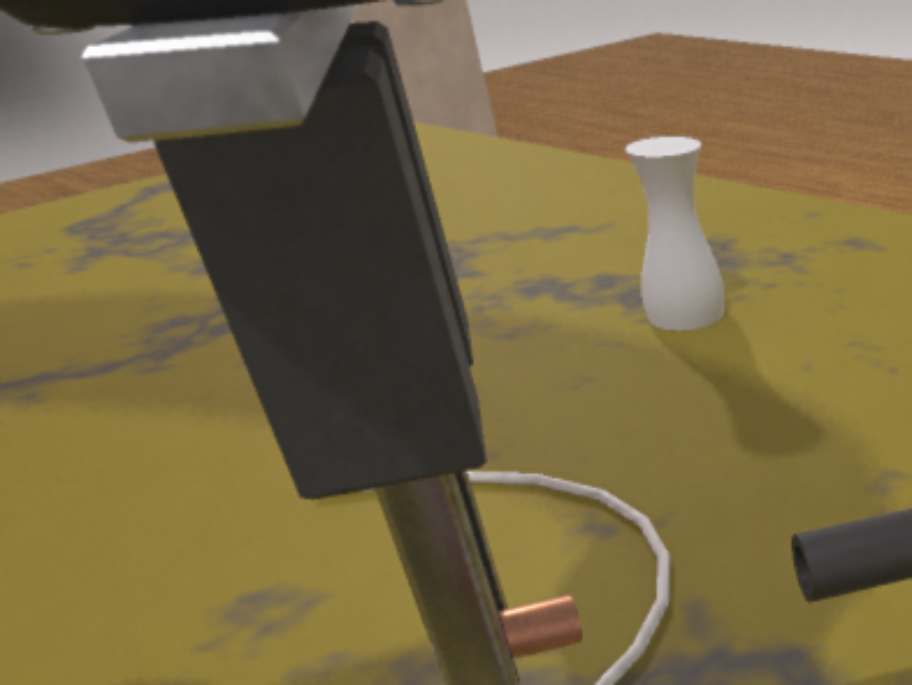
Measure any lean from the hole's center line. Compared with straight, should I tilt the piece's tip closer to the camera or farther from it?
Closer to the camera.
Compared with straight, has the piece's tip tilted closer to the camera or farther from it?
Farther from the camera.
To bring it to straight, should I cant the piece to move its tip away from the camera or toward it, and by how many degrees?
Tip toward the camera, 14°
